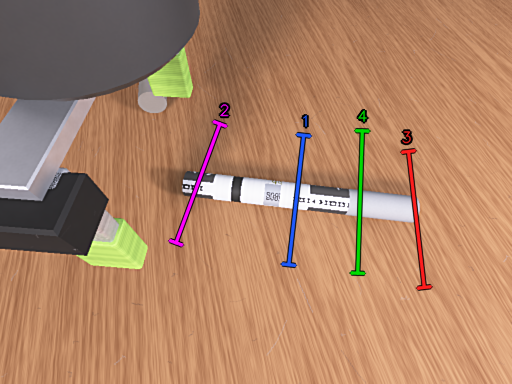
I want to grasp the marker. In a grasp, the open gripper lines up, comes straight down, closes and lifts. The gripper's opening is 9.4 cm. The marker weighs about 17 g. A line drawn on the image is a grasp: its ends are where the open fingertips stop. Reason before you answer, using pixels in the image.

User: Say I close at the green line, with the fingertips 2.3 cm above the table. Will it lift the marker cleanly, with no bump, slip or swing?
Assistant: Open fingertips: (357, 273) and (362, 130)
Way in: clear.
Between the pads: nothing. They close 0.7 cm short of it.
Answer: No.
